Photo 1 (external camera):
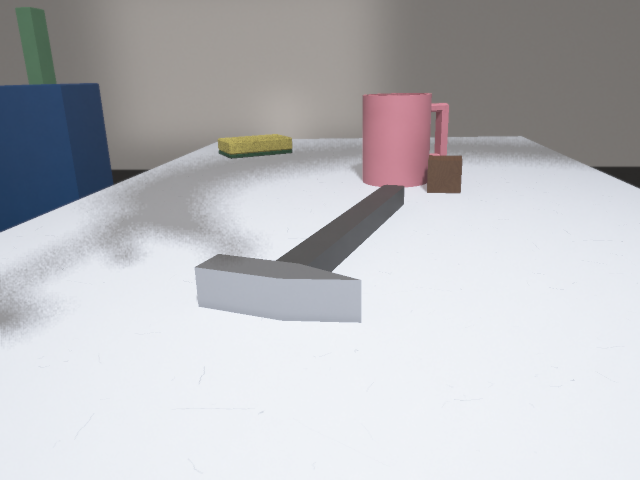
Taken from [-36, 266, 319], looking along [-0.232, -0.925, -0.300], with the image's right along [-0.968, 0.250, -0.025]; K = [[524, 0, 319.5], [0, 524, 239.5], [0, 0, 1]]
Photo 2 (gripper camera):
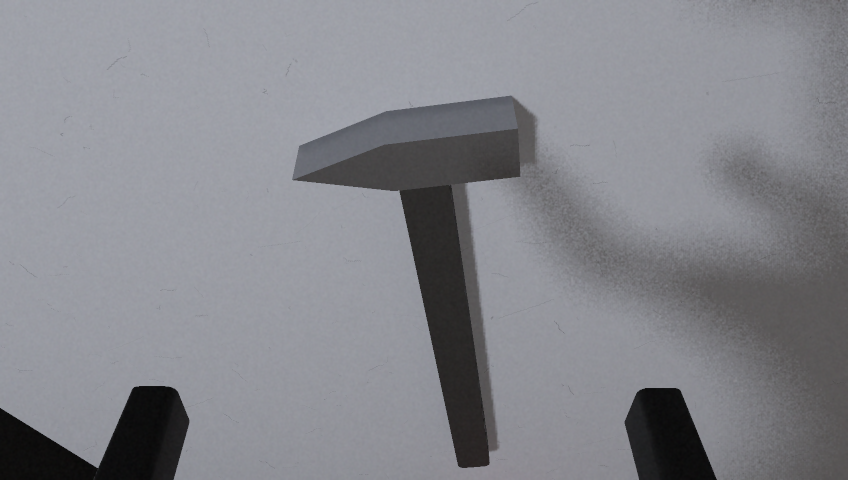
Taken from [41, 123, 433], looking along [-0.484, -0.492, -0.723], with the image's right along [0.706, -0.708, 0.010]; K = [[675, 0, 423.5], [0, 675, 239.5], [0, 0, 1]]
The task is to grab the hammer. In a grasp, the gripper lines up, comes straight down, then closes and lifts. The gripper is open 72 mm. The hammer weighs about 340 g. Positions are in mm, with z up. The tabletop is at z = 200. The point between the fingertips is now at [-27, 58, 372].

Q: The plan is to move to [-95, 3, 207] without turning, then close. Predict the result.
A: It's held firmly, and lifts cleanly.

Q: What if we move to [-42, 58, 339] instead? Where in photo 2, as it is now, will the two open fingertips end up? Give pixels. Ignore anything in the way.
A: [184, 296] and [532, 298]
